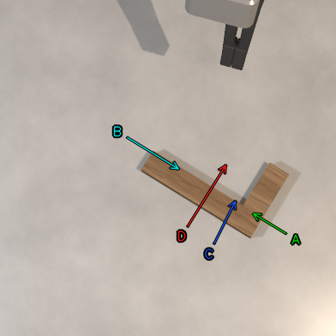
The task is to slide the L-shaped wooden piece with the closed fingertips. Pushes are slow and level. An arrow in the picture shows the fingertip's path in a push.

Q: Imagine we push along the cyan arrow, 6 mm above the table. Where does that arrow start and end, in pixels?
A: From (127, 137) to (178, 168)

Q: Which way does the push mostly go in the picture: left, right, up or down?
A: right

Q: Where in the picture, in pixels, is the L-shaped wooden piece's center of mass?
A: (219, 193)

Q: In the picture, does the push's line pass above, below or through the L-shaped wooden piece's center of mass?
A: Through it

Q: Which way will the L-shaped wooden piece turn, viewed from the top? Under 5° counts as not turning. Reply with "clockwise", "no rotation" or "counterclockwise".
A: no rotation
